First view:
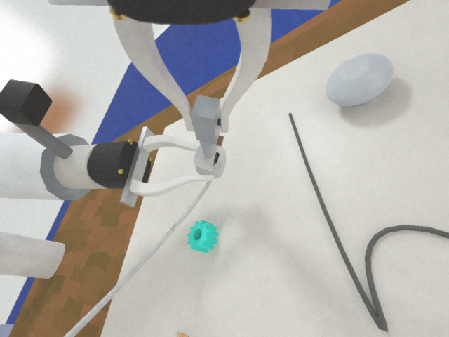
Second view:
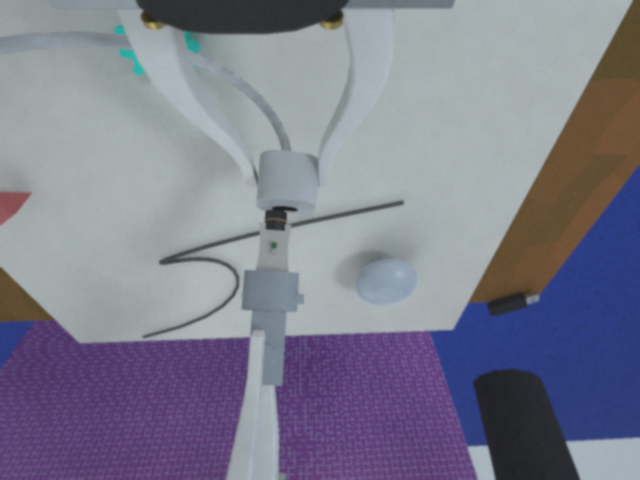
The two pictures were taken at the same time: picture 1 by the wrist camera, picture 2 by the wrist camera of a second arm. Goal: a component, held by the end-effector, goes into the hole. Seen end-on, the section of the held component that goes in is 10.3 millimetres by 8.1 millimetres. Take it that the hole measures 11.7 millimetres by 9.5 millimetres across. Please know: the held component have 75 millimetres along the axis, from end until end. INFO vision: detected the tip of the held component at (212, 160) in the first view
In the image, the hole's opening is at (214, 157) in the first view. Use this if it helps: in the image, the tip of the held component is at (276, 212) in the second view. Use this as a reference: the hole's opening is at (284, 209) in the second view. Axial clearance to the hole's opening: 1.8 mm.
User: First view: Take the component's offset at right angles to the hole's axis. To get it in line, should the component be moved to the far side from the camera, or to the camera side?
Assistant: To the far side from the camera, 3.6 mm.

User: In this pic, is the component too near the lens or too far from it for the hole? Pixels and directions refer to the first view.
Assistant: Too near

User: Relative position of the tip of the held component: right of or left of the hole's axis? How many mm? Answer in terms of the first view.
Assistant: Left, 1.6 mm
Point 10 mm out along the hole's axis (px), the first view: (213, 152)
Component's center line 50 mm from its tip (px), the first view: (208, 129)
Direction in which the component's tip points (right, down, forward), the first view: [0.00, 0.39, 0.92]
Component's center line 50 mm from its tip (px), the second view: (268, 321)
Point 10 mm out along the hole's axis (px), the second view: (283, 230)
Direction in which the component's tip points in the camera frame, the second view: [0.05, -0.99, 0.13]
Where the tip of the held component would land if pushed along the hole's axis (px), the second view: (276, 208)
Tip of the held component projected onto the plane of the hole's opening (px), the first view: (212, 161)

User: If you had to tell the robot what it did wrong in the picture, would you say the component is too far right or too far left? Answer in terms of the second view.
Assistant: I'd say it's too far left.
